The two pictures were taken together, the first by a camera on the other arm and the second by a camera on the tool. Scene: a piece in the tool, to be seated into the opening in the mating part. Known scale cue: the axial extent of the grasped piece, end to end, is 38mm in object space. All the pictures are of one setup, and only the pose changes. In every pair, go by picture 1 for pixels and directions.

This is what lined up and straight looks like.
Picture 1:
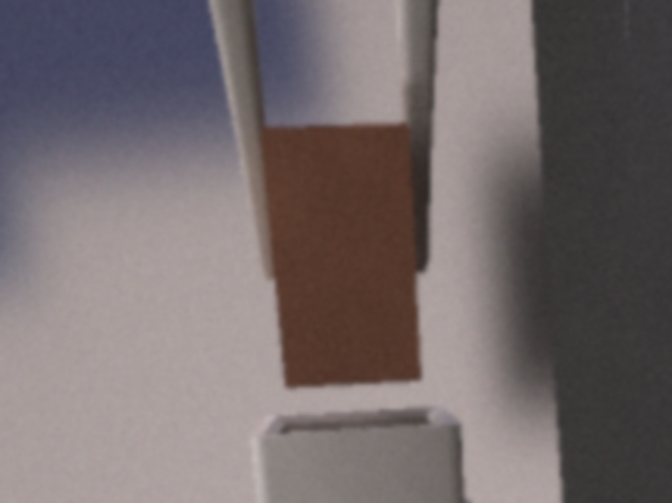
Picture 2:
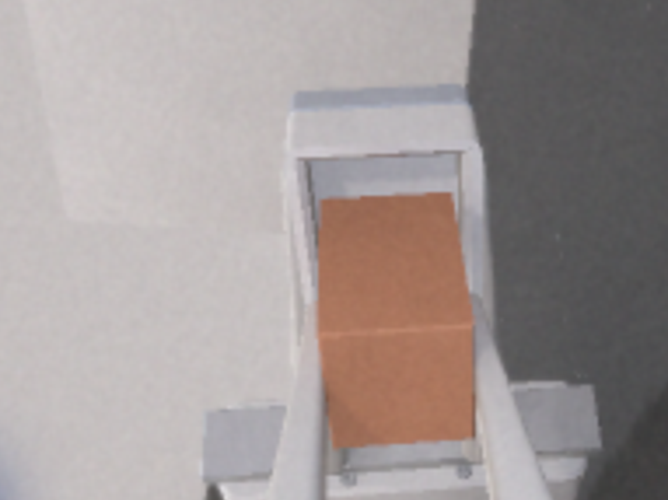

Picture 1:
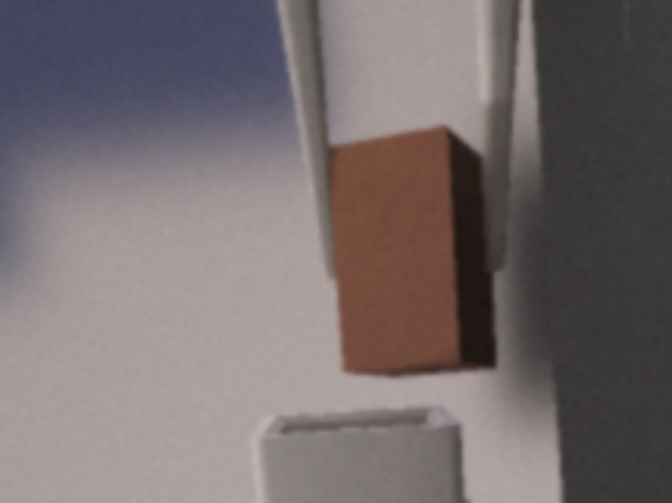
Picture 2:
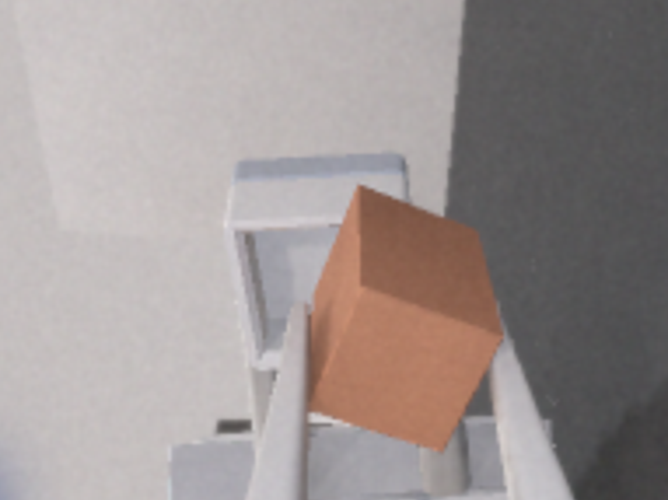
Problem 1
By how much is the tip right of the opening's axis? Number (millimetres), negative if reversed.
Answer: 12

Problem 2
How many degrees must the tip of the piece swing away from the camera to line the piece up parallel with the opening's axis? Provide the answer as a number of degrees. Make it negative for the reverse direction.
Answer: 7

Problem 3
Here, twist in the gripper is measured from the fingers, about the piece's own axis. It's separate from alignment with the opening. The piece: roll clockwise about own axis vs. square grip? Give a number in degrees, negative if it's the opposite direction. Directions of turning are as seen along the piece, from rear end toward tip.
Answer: 26

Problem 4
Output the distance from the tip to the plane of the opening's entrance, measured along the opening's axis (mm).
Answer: 7
